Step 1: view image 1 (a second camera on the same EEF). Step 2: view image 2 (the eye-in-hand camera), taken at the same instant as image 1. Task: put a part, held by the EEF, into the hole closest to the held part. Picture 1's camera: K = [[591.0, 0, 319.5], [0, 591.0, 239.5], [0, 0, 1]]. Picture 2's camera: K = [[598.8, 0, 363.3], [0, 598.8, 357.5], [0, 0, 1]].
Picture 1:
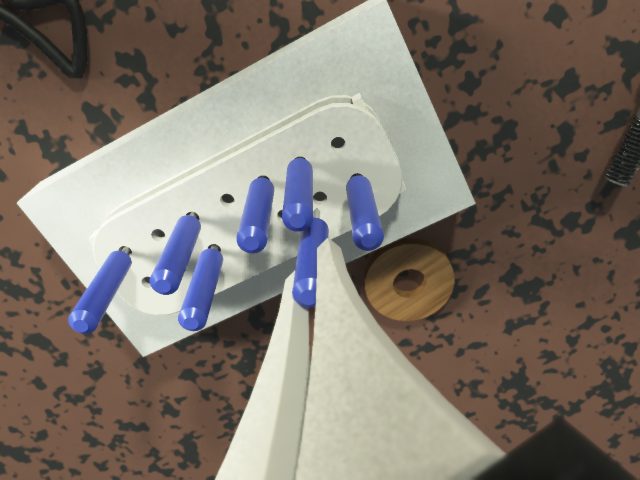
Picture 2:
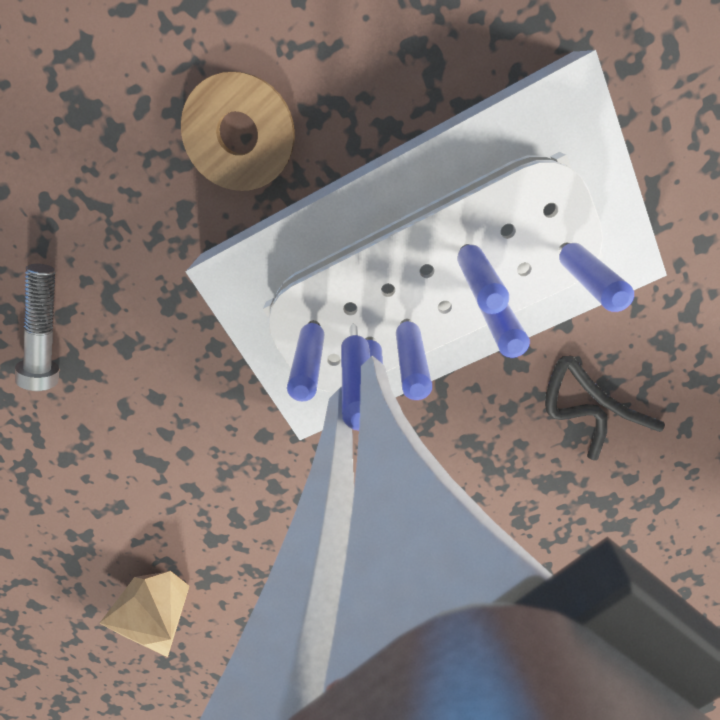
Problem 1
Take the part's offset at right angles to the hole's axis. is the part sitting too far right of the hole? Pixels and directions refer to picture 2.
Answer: yes

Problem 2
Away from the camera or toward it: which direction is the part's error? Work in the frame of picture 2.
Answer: Away from the camera.

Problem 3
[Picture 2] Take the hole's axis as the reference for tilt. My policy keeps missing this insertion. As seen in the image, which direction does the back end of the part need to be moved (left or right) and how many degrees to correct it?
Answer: Left, 2.6 degrees
